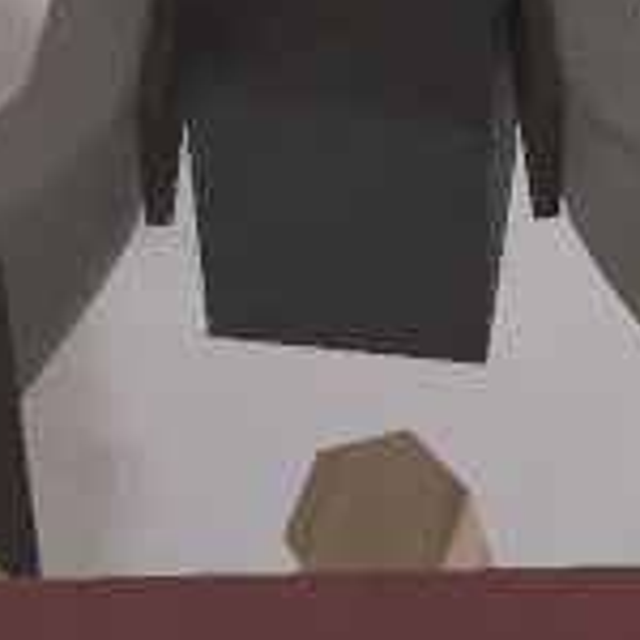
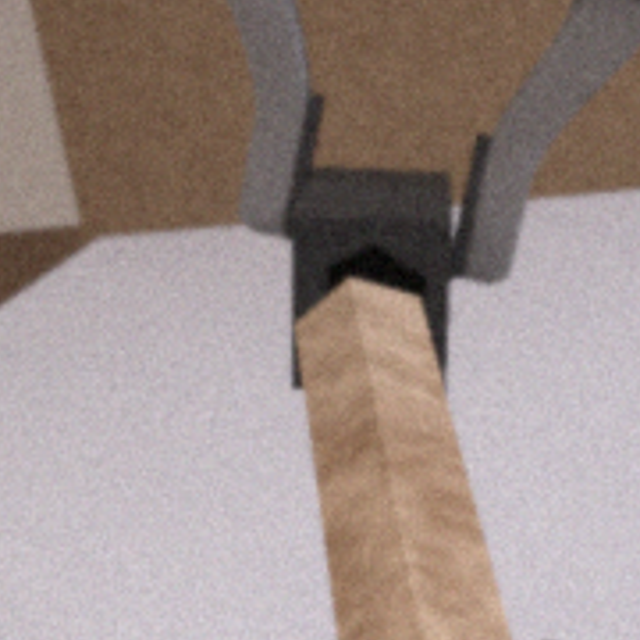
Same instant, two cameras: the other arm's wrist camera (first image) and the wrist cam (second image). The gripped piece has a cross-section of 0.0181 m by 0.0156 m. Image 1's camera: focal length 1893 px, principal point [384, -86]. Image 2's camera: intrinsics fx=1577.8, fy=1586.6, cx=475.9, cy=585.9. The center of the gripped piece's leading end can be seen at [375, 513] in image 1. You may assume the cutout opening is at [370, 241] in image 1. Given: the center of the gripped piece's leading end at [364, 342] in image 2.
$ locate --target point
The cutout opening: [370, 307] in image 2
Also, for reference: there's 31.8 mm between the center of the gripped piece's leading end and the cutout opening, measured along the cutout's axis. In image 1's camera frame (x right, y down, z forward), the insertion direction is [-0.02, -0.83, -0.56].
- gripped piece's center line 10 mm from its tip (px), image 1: [395, 560]
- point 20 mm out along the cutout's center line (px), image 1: [376, 400]
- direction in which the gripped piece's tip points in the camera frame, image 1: [-0.19, -0.68, -0.71]
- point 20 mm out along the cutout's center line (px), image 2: [365, 344]
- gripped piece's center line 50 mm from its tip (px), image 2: [413, 583]
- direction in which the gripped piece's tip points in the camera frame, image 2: [-0.15, -0.60, 0.79]
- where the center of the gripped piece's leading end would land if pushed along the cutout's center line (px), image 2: [372, 284]
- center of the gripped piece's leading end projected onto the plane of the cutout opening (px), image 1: [366, 269]
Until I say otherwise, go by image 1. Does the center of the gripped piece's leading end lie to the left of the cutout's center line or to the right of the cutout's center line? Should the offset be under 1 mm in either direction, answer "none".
none
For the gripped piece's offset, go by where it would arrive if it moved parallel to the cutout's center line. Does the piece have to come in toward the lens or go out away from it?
out
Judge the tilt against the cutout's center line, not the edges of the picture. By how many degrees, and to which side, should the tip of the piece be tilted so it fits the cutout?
10° to the right
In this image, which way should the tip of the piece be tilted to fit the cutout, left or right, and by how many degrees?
Right, 10 degrees
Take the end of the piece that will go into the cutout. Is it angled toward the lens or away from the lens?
Toward the lens
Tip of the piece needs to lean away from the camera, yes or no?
Yes
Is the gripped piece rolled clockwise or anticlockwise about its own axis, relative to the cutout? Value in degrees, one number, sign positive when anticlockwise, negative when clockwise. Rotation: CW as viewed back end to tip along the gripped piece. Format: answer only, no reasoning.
+13
